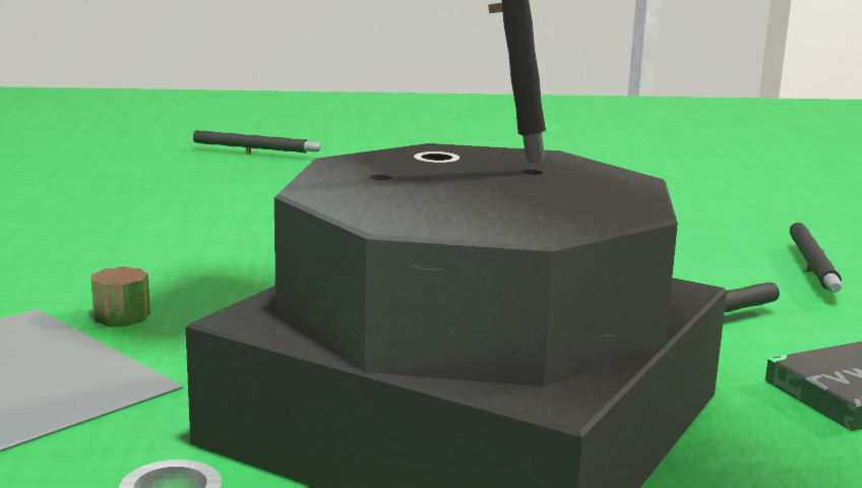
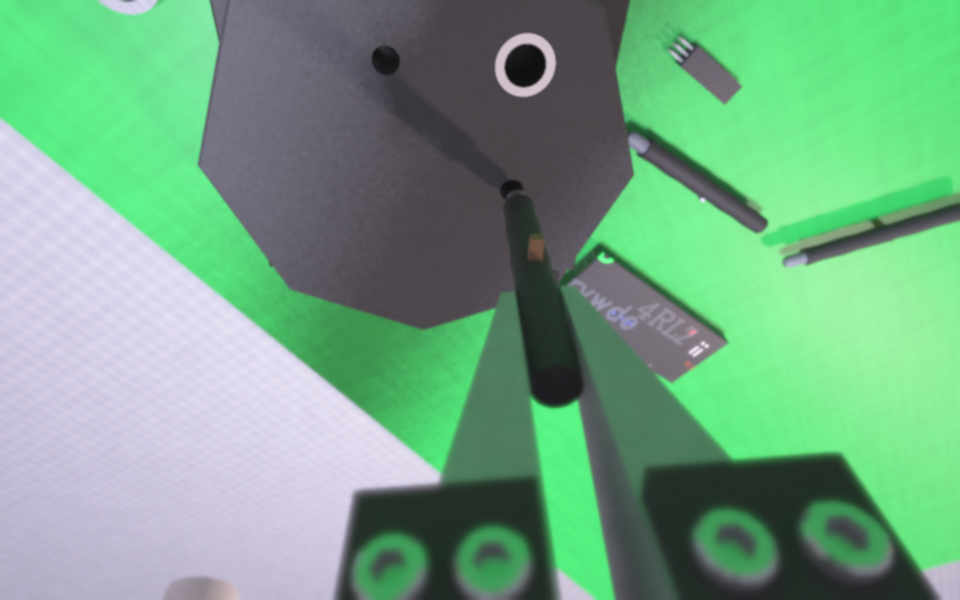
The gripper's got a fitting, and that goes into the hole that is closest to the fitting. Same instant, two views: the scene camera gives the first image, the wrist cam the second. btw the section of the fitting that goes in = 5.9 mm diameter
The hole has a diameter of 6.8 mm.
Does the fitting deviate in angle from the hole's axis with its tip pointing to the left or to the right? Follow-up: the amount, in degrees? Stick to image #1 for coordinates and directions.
Right, 10 degrees
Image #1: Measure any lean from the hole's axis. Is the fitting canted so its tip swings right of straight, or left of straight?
Right
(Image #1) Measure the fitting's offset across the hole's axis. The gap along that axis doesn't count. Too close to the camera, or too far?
Too far.
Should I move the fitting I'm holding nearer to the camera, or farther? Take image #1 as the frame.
I should move it nearer.
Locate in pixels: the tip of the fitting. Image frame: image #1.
[535, 161]
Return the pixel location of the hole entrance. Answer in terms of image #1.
[531, 172]
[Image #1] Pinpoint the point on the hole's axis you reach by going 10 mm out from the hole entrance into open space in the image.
[533, 139]
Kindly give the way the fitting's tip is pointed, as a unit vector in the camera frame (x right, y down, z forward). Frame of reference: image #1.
[0.15, 0.95, 0.28]
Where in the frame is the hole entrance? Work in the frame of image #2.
[511, 190]
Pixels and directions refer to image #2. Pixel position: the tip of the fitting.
[516, 198]
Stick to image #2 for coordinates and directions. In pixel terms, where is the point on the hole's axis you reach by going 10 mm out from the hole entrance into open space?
[516, 208]
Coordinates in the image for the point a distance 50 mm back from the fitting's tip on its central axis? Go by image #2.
[534, 282]
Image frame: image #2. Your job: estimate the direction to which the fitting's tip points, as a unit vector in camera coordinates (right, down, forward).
[0.00, -0.49, 0.87]
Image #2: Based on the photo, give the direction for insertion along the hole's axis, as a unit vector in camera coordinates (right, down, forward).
[-0.06, -0.63, 0.78]
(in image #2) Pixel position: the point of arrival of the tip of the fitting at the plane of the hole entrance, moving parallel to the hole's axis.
[515, 192]
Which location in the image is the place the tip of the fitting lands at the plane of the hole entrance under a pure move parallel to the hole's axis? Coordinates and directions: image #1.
[535, 171]
